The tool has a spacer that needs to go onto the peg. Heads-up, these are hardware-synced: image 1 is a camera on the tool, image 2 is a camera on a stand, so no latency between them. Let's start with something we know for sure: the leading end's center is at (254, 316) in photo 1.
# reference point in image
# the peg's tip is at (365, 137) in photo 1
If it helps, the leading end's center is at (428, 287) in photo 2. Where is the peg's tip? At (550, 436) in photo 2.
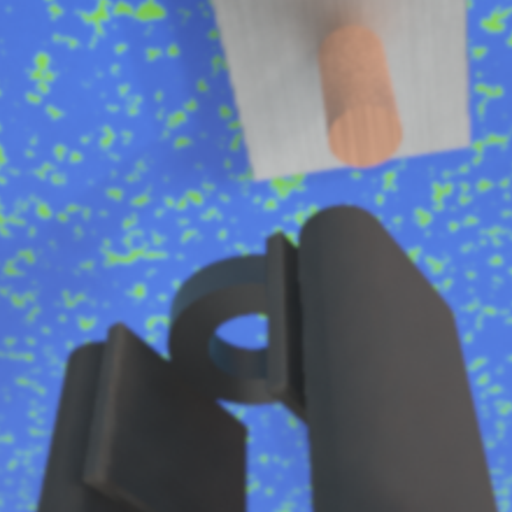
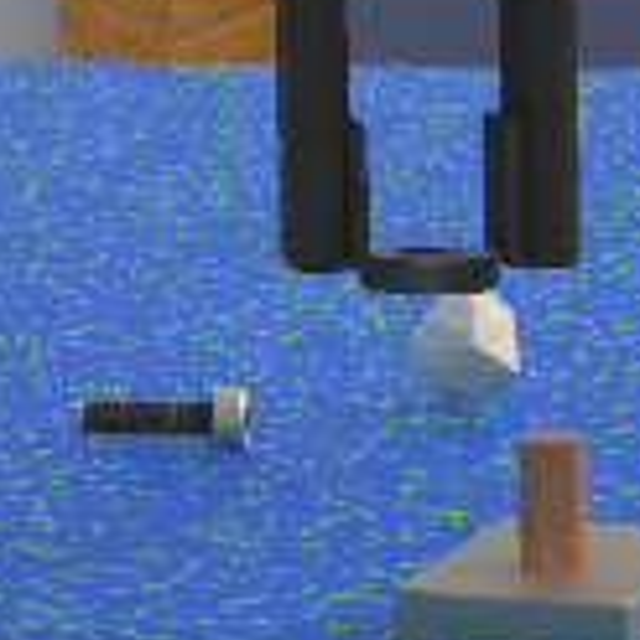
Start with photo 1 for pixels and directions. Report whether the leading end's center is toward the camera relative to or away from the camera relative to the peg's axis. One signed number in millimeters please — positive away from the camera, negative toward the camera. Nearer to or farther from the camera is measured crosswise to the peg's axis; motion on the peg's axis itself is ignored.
6.2
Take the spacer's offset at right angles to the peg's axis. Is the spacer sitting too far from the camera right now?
Yes
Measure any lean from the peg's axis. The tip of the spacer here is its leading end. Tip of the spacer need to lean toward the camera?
Yes
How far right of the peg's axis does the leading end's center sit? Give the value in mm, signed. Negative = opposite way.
-12.8
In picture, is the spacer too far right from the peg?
No
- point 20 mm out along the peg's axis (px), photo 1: (389, 270)
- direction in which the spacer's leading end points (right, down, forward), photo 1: [-0.02, -0.69, 0.72]
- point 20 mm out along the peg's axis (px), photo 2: (548, 271)
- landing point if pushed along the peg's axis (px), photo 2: (430, 437)
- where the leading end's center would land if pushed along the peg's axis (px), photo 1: (251, 196)
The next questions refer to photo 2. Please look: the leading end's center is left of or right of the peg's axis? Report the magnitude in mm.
left, 14.2 mm
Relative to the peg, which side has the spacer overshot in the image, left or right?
Left
